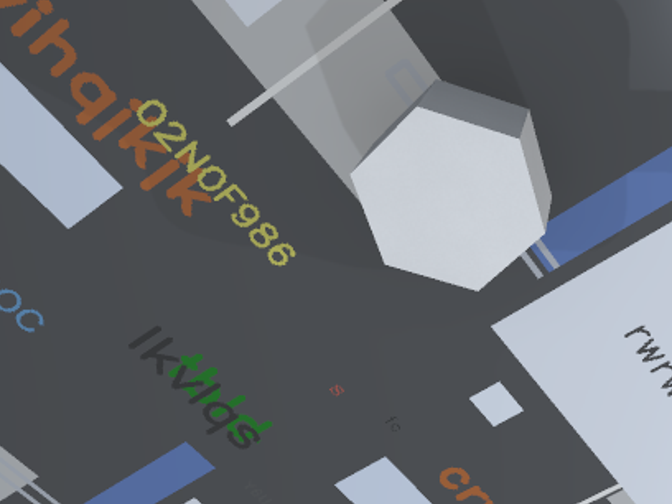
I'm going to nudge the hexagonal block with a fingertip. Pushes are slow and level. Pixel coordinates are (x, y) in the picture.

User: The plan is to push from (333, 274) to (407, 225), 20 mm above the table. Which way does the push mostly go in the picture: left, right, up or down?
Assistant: right

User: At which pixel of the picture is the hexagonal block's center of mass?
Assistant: (457, 186)

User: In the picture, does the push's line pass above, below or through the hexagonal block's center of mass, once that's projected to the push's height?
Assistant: Through it

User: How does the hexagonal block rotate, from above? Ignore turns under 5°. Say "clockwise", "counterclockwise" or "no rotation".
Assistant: no rotation
